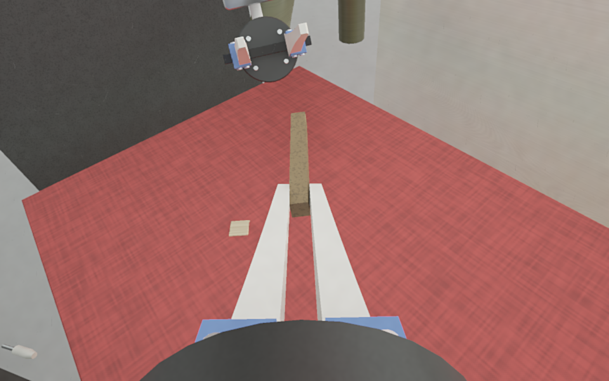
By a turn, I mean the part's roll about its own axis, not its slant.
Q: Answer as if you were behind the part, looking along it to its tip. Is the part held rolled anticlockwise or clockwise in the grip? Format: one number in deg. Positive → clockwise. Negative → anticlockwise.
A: -8
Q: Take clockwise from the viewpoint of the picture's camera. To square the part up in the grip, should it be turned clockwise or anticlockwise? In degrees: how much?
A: Clockwise, 8°
